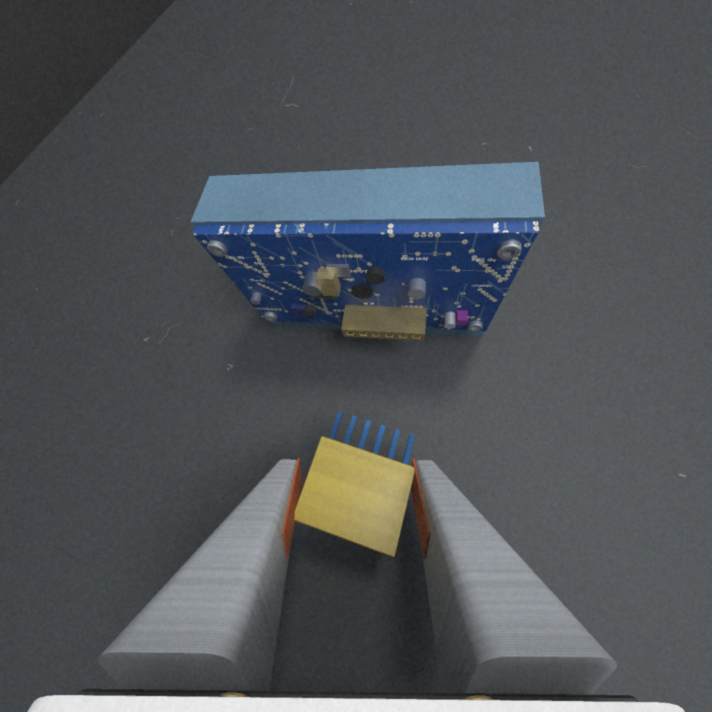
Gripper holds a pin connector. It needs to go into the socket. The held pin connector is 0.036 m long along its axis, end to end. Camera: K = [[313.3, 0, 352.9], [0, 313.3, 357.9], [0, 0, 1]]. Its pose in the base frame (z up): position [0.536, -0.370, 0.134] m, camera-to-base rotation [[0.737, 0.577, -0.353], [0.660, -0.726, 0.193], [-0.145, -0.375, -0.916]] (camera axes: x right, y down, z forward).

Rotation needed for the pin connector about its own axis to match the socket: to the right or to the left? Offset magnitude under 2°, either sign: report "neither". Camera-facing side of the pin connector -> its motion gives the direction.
left

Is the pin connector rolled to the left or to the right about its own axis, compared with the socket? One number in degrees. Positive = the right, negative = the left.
8

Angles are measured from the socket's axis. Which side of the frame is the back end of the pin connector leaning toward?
Left

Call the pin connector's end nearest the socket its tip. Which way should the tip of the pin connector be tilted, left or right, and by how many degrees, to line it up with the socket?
Left, 10 degrees

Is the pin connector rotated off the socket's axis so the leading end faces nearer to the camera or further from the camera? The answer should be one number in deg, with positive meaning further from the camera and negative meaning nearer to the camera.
2

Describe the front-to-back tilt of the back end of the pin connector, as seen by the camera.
Leaning toward the camera

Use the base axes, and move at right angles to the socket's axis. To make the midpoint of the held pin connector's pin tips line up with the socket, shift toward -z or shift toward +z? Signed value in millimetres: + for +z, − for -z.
0

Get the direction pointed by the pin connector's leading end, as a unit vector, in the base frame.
[-0.41, 0.91, -0.05]

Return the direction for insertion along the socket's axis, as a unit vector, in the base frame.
[-0.56, 0.83, 0.00]

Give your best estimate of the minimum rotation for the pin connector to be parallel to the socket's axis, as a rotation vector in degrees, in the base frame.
[2, 2, 10]

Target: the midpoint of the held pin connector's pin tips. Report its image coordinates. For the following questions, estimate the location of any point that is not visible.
[375, 423]

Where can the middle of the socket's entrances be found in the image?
[382, 335]

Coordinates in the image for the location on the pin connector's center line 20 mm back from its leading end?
[358, 483]

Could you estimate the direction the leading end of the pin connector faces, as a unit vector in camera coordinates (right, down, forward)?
[0.31, -0.88, 0.37]

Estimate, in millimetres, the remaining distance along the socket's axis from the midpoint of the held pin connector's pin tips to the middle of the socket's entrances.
34 mm

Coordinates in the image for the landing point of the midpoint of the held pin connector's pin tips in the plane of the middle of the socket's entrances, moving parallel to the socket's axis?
[385, 335]
